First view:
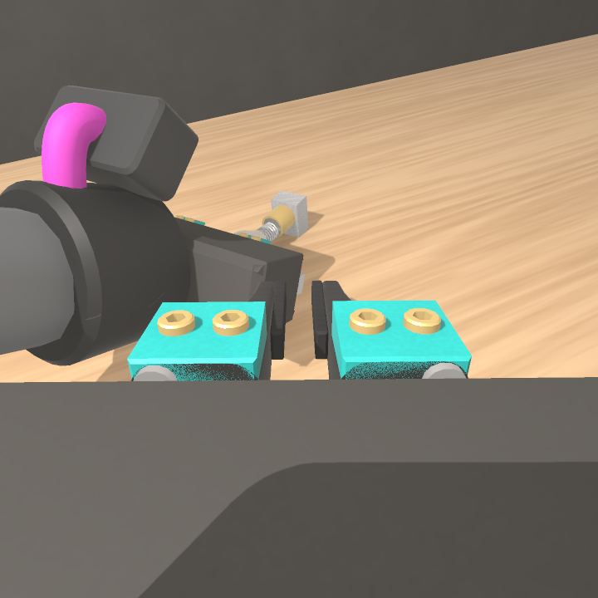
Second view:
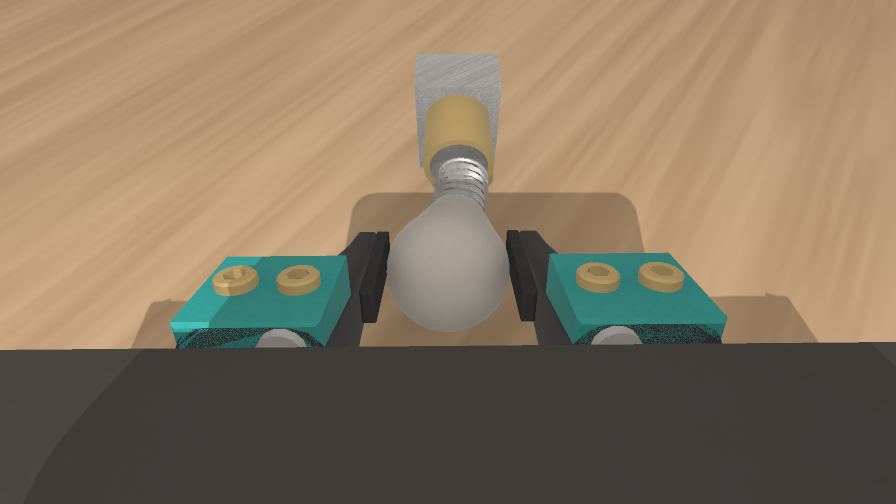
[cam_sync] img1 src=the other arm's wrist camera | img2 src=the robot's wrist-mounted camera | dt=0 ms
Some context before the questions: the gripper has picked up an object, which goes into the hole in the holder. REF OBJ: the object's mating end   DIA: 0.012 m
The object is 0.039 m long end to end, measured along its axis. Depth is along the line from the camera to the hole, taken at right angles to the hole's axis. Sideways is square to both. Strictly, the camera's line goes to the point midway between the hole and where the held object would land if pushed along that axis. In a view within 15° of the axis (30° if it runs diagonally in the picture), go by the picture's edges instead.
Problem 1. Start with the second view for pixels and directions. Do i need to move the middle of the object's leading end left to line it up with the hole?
Yes
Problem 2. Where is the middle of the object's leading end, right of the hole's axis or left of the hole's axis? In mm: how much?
Right, 1.0 mm
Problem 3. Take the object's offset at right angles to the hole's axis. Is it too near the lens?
No
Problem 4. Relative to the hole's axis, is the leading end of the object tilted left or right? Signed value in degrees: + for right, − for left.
8
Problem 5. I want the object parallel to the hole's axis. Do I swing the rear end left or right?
Right
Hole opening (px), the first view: (272, 227)
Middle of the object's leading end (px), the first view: (272, 229)
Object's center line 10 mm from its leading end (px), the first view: (262, 237)
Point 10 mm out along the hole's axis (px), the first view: (264, 234)
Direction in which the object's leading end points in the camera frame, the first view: [0.61, -0.56, 0.55]
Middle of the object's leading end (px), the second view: (463, 175)
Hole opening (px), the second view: (458, 167)
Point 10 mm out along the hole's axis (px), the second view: (459, 199)
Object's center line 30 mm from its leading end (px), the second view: (445, 284)
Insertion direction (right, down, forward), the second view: [-0.01, -0.81, 0.59]
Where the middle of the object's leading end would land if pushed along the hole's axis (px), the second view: (463, 169)
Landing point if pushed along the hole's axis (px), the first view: (273, 228)
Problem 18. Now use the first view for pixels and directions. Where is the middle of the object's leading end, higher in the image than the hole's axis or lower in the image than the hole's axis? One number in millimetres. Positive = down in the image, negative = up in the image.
1.3
